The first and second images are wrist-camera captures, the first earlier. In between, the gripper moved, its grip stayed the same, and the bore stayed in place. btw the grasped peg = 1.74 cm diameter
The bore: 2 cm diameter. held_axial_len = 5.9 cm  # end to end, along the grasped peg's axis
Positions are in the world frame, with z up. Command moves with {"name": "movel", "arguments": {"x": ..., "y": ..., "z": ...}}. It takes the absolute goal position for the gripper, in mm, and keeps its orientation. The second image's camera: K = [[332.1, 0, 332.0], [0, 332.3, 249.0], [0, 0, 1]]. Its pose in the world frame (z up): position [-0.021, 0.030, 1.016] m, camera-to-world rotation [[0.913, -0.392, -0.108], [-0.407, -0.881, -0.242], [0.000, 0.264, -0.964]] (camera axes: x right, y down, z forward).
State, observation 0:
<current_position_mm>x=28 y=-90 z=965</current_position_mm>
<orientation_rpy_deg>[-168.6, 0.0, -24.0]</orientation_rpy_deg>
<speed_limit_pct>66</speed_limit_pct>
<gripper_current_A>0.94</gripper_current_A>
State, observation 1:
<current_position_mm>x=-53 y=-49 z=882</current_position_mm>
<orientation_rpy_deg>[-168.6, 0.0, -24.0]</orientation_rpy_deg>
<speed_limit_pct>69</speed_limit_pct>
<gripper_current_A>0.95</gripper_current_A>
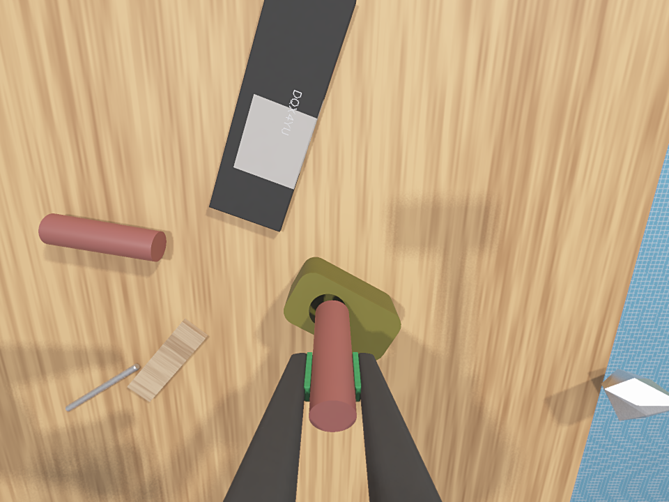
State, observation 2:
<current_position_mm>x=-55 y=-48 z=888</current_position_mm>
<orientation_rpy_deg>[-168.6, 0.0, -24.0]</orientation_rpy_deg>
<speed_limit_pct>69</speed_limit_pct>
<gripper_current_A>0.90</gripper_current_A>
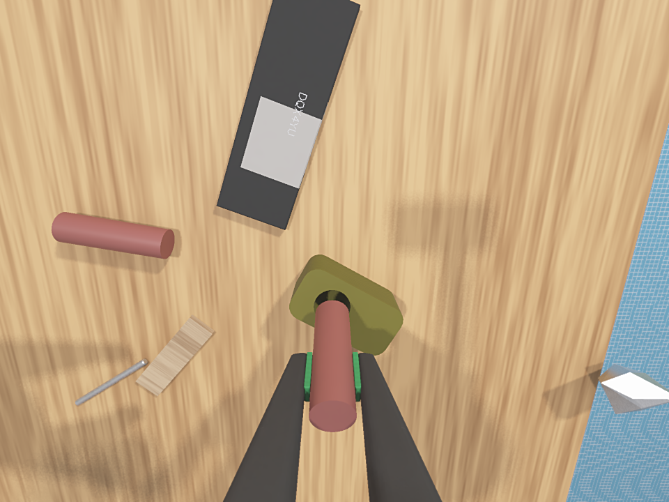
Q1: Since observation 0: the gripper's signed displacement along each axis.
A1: x=-83 y=42 z=-77
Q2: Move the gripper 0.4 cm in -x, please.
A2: {"name": "movel", "arguments": {"x": -59, "y": -48, "z": 888}}
